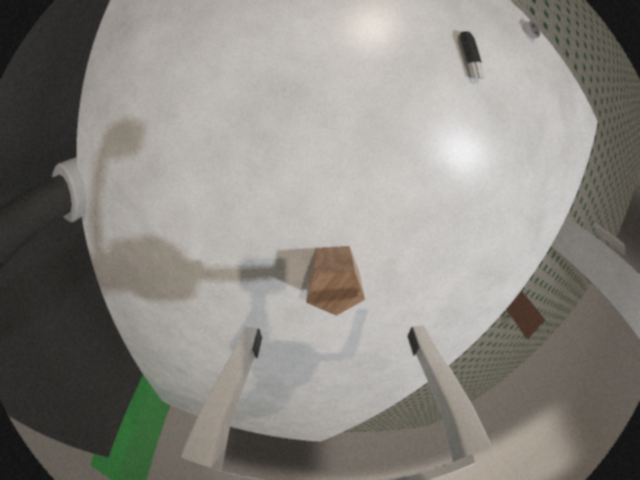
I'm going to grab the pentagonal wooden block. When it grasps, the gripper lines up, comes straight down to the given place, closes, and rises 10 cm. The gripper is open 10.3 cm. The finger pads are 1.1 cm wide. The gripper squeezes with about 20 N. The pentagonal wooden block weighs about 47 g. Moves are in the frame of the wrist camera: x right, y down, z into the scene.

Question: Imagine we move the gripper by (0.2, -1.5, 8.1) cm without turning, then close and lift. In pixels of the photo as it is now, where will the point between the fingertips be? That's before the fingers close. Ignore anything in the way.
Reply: (332, 288)

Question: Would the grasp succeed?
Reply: No
